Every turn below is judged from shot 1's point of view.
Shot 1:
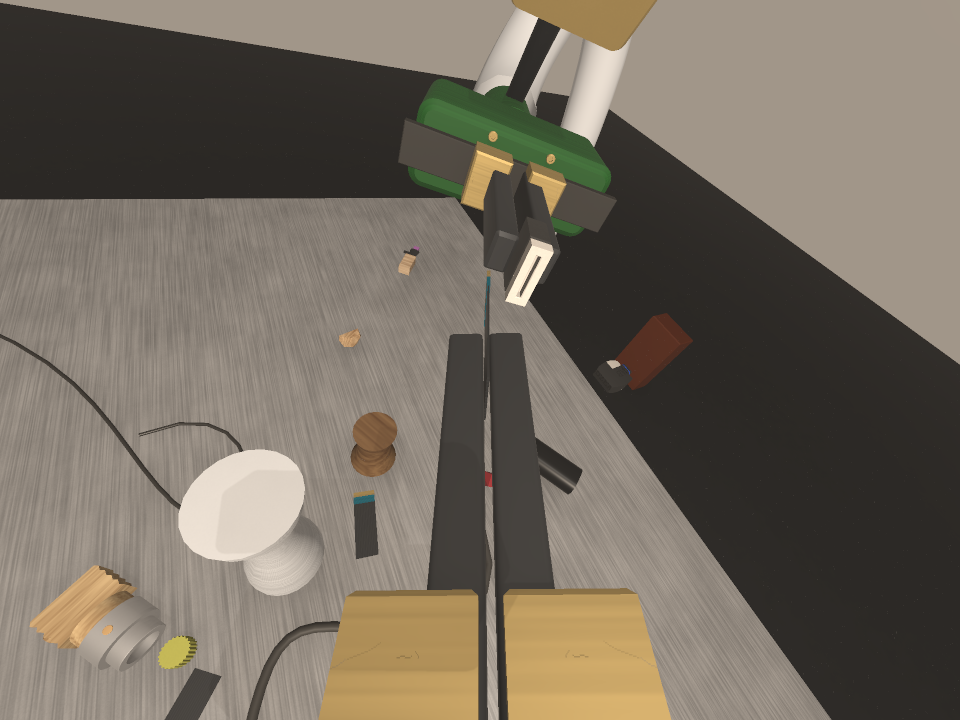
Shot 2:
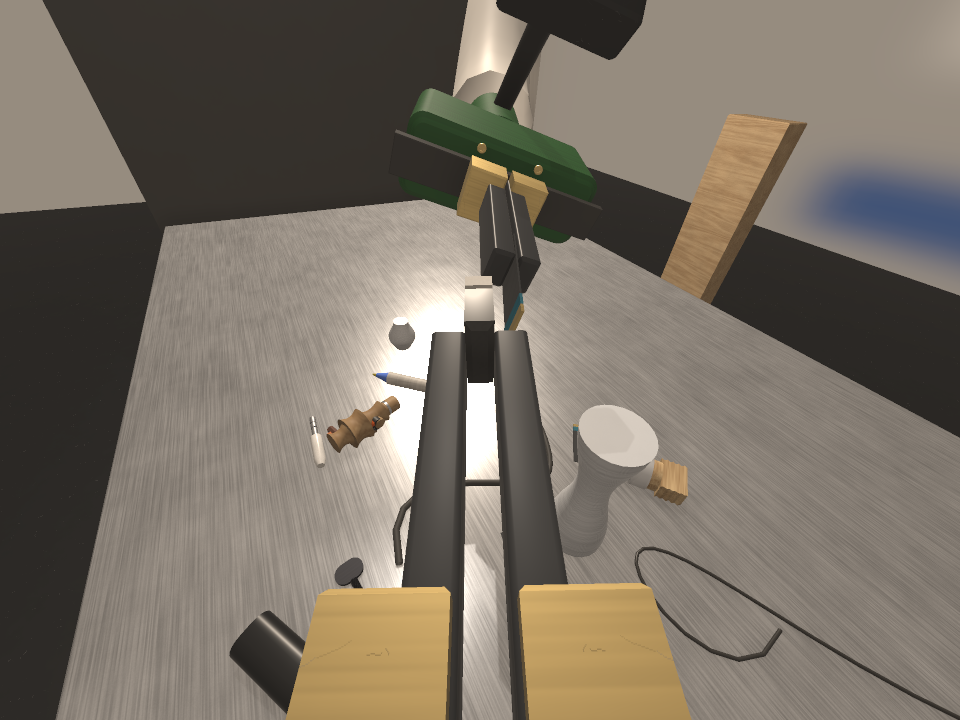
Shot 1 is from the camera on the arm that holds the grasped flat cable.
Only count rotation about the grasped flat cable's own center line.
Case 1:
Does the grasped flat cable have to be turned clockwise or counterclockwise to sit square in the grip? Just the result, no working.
counterclockwise
